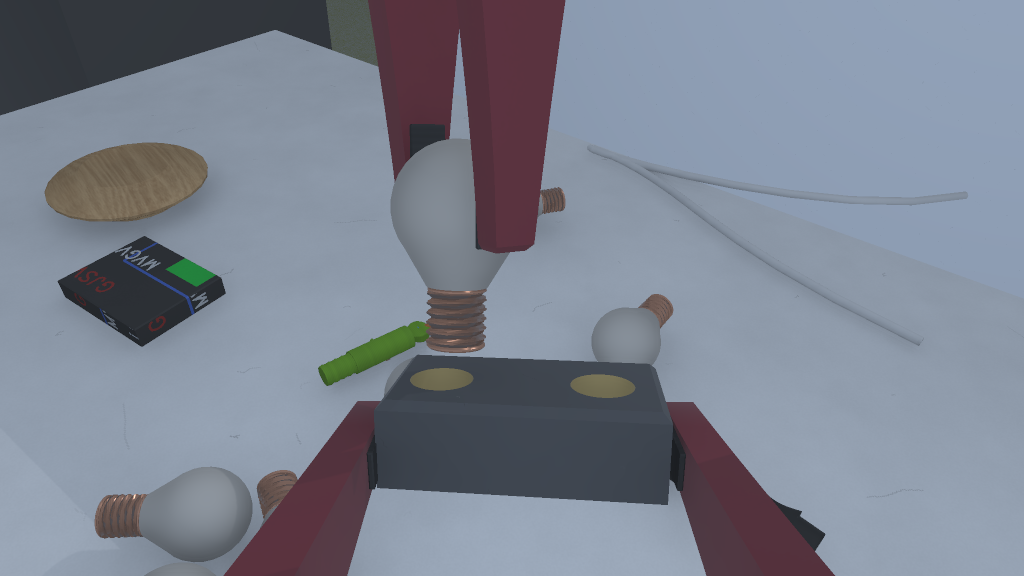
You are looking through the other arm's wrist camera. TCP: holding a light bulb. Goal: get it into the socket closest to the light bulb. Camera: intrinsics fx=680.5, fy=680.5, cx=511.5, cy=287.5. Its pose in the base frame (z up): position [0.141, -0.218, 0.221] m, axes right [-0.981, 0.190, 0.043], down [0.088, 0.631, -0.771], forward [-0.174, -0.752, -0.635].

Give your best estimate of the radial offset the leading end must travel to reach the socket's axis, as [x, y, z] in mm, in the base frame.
[3.4, 0.9, 0.7]
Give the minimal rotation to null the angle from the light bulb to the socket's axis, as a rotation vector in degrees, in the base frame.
[-4, 2, 1]
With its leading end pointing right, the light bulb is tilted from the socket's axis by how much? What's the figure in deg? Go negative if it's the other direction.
-2.0
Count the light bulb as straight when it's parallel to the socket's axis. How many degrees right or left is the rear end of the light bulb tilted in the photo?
2.0° right.
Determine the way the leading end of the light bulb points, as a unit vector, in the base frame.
[0.10, 0.50, -0.86]
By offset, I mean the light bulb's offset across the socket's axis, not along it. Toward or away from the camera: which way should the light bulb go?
Toward the camera
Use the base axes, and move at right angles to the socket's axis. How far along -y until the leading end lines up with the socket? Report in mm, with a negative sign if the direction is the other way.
-0.9
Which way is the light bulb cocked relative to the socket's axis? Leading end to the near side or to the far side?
near side
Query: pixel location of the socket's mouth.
x=441, y=378
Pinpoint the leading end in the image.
x=455, y=346
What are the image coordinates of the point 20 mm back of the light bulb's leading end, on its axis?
x=457, y=259
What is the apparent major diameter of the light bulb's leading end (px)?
58
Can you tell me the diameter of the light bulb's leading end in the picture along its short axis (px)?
14
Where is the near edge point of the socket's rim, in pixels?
x=441, y=390
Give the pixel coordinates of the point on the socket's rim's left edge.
x=410, y=379
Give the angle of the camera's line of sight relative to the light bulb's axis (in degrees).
76.4
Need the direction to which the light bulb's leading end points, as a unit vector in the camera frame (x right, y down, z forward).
[-0.03, 0.99, 0.15]
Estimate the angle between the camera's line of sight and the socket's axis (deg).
69.5
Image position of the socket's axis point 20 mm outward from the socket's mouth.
x=440, y=294
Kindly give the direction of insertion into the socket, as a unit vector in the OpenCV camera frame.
[-0.01, 0.97, 0.22]
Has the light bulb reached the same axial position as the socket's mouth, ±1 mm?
no
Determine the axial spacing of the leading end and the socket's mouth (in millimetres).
7.3
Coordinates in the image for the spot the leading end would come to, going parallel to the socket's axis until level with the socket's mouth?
x=456, y=376
